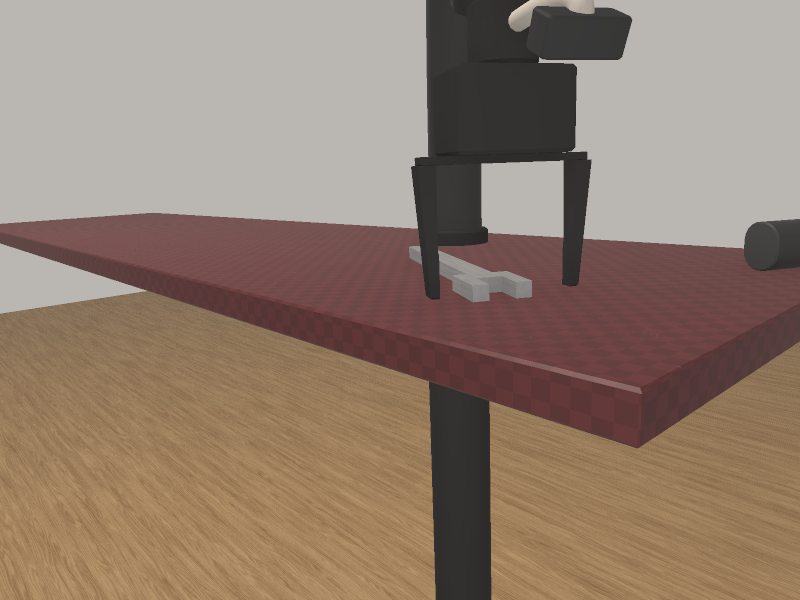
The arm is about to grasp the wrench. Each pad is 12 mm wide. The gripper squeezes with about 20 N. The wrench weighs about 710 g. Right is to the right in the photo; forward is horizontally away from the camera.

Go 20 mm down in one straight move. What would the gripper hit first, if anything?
The table
